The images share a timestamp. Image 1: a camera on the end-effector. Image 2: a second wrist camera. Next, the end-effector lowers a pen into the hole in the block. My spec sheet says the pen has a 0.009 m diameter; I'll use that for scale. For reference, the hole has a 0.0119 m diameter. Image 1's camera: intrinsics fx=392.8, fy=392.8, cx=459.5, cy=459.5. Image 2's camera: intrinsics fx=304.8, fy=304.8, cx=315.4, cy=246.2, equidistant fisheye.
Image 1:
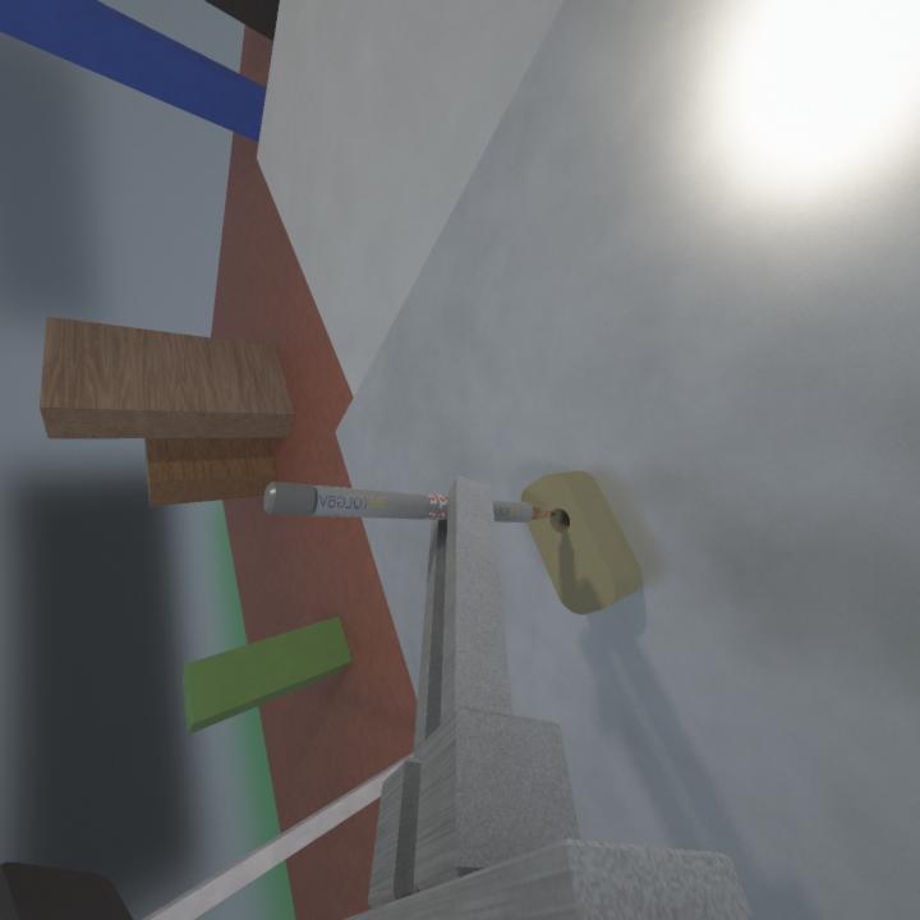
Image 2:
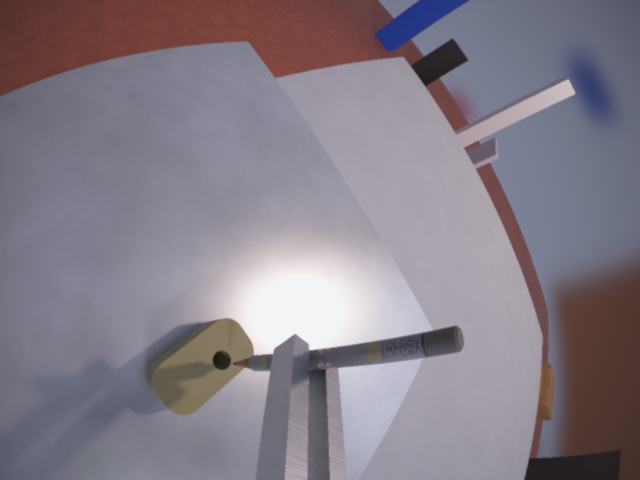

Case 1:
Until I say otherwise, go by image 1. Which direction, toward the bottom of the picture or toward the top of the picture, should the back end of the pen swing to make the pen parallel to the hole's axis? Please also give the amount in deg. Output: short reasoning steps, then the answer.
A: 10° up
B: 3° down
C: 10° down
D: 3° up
Leading end at (555, 514)
50 mm back along its center line: (475, 509)
If it were straight, that would be at (477, 531)
The difference has a component of 21.7 px toward the top of the picture
At about 2.59 px/mm, that's 21.7 / 2.59 = 8.4 mm
Its back end leans asin(8.4 / 50) = 10° that way, so its leading end points toward the bottom of the picture
Answer: C
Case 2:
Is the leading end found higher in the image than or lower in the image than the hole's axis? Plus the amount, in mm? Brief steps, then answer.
Leading end at (555, 514), hole at (559, 520)
Gap along the axis ≈ 6.3 mm
Pushed straight in, it lands at (563, 512)
Its miss has a component of 6.9 px toward the top of the picture
Scale that way ≈ 2.11 px/mm
Offset = 6.9 / 2.11 = 3.3 mm
Answer: higher, 3.3 mm
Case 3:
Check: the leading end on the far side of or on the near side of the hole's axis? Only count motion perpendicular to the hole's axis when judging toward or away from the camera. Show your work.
Image 1: leading end at (555, 514), hole at (559, 520)
Image 2: leading end at (233, 363), hole at (221, 360)
Let g be the gap along the axis, d the offset away from image 1's camera, and s the offset downward in image 1
s ≈ -3.3 mm
In image 1 it looks 1.0 mm out along the axis: 0.61 g + 0.79 d + 0.01 s = 1.0
In image 2 it looks 6.7 mm out along the axis: 0.38 g - 0.48 d - 0.79 s = 6.7
Solving: g = 6.3 mm, d = -3.5 mm
Answer: near side
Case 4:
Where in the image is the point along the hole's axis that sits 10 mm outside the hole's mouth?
(546, 523)
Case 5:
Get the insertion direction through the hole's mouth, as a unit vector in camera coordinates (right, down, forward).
[0.77, -0.05, 0.64]
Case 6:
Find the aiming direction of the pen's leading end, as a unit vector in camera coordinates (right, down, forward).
[0.78, 0.12, 0.61]
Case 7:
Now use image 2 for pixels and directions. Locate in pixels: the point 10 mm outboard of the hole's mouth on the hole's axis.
(228, 361)
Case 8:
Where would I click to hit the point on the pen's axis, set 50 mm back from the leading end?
(294, 361)
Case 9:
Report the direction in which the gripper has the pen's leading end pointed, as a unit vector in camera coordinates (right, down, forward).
[-0.75, 0.30, 0.59]
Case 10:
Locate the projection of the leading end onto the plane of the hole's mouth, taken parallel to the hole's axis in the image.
(229, 363)
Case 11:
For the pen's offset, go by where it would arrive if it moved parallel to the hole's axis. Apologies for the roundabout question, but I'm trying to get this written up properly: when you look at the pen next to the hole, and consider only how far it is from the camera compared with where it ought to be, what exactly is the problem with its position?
It's too far from the camera
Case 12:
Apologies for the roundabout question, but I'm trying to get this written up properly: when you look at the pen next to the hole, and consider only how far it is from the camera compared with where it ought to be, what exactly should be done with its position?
Move it closer to the camera
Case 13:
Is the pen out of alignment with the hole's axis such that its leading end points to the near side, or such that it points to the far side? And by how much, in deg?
near side, 9°
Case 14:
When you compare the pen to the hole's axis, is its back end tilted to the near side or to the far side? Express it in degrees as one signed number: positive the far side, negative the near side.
+9
